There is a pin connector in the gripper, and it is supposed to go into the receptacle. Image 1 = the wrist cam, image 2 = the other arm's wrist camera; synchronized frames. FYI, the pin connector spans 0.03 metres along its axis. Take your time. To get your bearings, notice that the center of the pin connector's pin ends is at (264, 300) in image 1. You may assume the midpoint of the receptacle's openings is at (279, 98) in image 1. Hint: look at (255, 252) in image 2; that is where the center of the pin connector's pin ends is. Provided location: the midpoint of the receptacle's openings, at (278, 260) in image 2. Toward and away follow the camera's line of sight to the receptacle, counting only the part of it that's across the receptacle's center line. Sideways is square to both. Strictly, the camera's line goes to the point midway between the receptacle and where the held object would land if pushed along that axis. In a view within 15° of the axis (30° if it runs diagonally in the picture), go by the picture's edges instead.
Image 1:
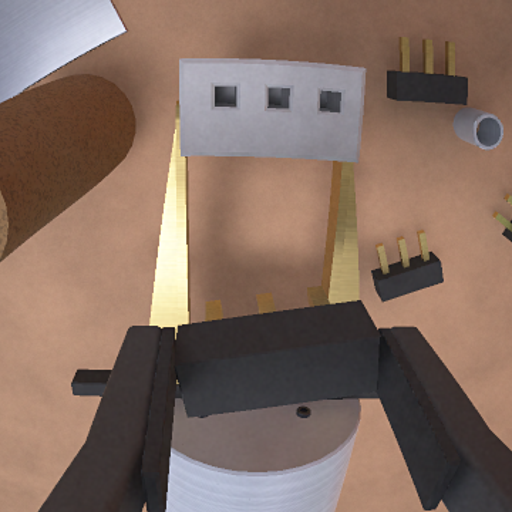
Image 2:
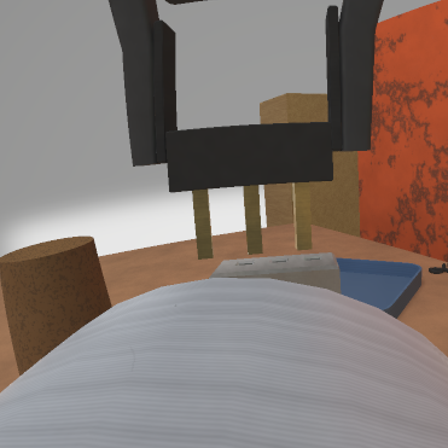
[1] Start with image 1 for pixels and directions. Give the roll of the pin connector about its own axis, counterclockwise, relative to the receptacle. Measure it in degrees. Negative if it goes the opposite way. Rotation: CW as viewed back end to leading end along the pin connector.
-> +9

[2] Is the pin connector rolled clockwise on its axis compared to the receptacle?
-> no
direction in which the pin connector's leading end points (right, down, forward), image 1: [0.00, -0.55, 0.84]

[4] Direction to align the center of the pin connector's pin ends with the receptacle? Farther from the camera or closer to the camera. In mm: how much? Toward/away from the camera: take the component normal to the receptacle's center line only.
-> 40.6 mm closer

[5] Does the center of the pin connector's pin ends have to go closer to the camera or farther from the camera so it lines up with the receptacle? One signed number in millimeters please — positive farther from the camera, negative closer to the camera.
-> -40.6
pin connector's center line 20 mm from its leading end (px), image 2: (249, 170)
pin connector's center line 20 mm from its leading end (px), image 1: (274, 348)
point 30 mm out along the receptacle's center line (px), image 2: (272, 174)

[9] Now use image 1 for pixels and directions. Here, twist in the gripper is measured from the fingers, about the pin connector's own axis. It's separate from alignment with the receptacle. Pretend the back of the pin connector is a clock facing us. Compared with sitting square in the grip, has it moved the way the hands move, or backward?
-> It has moved backward, 9°.

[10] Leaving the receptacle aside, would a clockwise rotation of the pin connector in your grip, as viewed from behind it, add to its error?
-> No
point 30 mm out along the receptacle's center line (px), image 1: (301, 106)
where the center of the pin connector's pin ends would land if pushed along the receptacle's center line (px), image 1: (260, 279)
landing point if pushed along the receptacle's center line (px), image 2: (259, 299)
